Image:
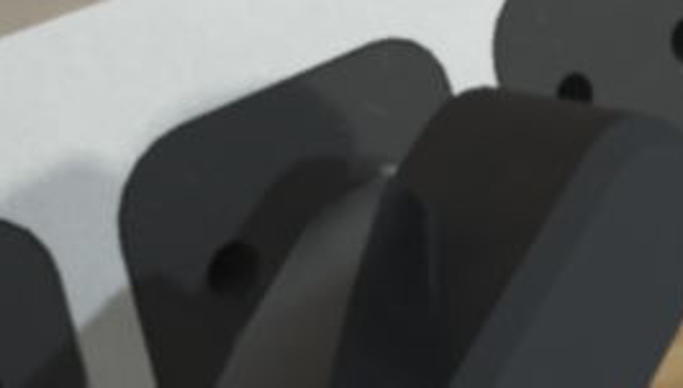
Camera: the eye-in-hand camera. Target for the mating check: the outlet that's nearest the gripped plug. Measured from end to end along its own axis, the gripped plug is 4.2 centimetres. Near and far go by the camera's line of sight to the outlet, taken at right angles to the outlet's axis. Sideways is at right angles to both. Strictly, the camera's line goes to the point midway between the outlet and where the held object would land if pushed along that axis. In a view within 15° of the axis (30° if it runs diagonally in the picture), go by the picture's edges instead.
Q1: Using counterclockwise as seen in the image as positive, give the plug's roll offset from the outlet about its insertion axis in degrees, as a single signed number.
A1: 33
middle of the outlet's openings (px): [315, 229]
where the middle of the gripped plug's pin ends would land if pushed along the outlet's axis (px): [279, 247]
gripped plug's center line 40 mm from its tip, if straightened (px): [576, 355]

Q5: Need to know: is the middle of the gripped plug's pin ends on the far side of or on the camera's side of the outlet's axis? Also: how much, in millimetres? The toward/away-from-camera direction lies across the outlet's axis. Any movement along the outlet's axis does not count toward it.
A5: camera's side, 3 mm
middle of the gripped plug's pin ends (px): [306, 257]
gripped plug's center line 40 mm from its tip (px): [576, 355]

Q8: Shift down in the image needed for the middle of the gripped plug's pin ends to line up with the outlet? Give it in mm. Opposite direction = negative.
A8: -3
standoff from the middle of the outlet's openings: 5 mm

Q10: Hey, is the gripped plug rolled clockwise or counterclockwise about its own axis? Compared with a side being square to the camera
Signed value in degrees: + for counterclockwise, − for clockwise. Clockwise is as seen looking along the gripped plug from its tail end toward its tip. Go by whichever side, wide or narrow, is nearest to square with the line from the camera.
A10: -16
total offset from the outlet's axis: 4 mm
